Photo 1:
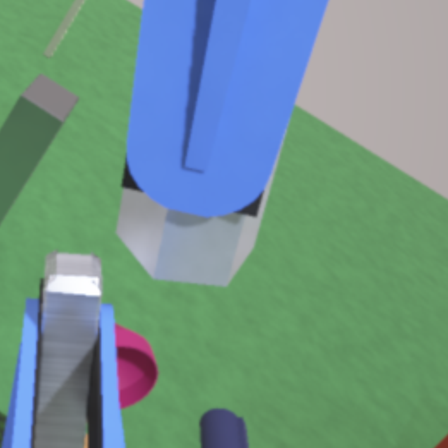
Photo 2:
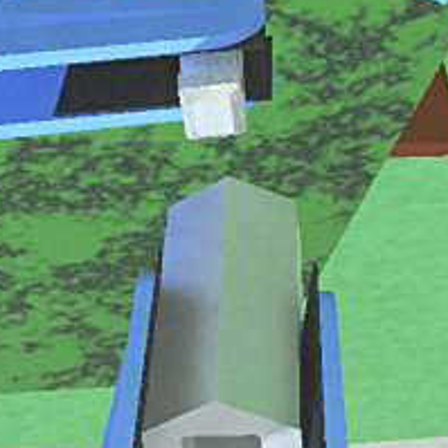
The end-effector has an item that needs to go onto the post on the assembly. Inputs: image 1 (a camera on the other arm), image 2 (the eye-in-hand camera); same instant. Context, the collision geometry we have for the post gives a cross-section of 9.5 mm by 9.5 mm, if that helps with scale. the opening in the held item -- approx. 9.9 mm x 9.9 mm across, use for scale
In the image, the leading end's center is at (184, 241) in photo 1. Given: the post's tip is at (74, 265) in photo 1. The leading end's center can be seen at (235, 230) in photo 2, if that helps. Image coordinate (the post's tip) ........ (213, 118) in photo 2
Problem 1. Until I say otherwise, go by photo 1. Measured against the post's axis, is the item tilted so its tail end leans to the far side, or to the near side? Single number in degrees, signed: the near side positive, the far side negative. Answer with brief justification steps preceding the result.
Leading end at (184, 241)
10 mm back along its center line: (195, 193)
If it were straight, that would be at (192, 191)
The difference has a component of 2.1 px to the near side
At about 3.55 px/mm, that's 2.1 / 3.55 = 0.6 mm
Its tail end leans asin(0.6 / 10) = 3° that way, so its leading end points to the far side
Final answer: 3
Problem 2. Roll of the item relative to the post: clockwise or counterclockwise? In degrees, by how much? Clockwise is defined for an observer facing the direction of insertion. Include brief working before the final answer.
Across its leading end, its midline runs from (120, 234) to (248, 248)
Matched to the post, that would run from (120, 235) to (248, 247)
So it's rolled about 1° clockwise
Final answer: Clockwise, 1°
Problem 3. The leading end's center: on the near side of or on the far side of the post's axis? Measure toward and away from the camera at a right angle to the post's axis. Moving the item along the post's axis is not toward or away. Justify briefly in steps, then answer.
Photo 1: leading end at (184, 241), post at (74, 265)
Photo 2: leading end at (235, 230), post at (213, 118)
Let g be the gap along the axis, d the offset away from photo 1's camera, and s the offset to the right in photo 1
s ≈ 17.4 mm
In photo 1 it looks 5.7 mm out along the axis: 0.77 g + 0.63 d - 0.05 s = 5.7
In photo 2 it looks 3.2 mm across the axis (right is positive): 1.0 d - 0.01 s = 3.2
Solving: g = 5.8 mm, d = 3.4 mm
Final answer: Far side
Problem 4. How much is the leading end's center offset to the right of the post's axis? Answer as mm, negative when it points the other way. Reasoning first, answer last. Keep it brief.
Leading end at (184, 241), post at (74, 265)
Gap along the axis ≈ 5.6 mm
Pushed straight on, it lands at (179, 268)
Its miss has a component of 105.3 px right
Scale that way ≈ 6.06 px/mm
Offset = 105.3 / 6.06 = 17.4 mm
Final answer: 17.4
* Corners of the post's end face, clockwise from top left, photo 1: (51, 248), (97, 251), (97, 282), (50, 279)
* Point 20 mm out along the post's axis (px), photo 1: (83, 164)
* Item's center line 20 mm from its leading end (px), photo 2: (231, 328)
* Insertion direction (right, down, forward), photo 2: [0.01, -0.49, 0.87]
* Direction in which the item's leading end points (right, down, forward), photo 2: [0.07, -0.52, 0.85]
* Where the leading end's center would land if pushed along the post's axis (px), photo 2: (234, 206)
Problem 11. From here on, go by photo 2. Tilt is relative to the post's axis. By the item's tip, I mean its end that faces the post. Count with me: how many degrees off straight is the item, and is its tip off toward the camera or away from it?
2 degrees, toward the camera.
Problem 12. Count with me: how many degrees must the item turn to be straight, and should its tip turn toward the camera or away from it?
2 degrees, away from the camera.
